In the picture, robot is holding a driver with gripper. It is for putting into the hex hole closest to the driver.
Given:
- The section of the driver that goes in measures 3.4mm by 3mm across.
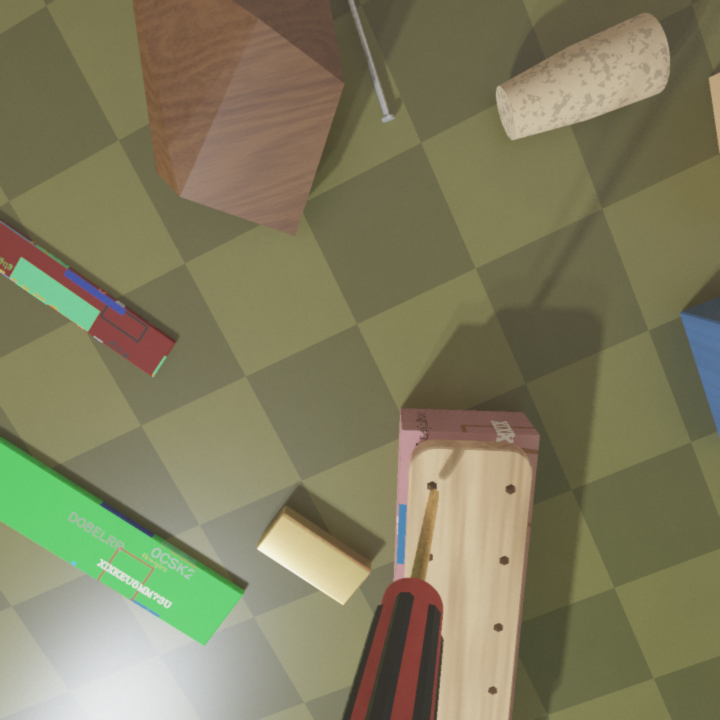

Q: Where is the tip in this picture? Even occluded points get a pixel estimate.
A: x=434, y=493

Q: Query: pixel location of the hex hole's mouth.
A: x=432, y=486

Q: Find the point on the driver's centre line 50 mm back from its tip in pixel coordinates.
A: x=420, y=567

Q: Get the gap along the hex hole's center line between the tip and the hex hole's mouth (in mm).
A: 3.3 mm

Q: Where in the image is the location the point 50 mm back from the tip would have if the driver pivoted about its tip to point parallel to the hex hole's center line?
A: x=451, y=591

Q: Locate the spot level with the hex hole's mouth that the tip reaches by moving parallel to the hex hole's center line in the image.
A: x=433, y=488

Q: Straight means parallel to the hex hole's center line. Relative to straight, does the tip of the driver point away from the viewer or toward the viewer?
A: away

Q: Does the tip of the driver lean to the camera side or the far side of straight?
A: It leans to the far side, by 7.8°.

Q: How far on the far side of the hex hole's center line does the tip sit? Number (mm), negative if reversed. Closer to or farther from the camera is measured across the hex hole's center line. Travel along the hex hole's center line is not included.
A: +1.0

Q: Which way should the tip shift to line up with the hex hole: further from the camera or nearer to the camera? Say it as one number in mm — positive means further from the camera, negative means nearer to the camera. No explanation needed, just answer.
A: -1.0

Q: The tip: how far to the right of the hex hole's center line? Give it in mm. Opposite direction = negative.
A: +0.4
